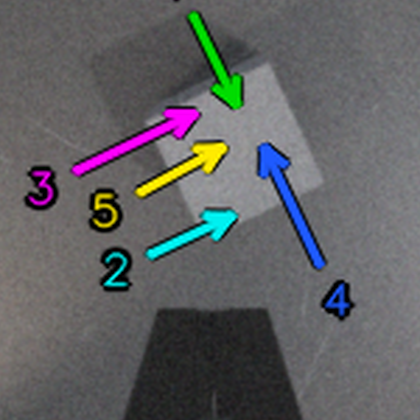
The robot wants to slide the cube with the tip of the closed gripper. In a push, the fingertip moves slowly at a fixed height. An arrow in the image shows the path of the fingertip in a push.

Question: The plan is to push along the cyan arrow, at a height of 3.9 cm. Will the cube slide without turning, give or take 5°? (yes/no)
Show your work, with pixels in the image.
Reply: The push goes from (150, 254) to (231, 216).
In the image, it goes mostly right.
The center of mass is at (234, 140). Projected to the push's height, it's at (235, 148).
The push's line passes below the center of mass.
Pushing right, below the center of mass, turns it counterclockwise.
Answer: no
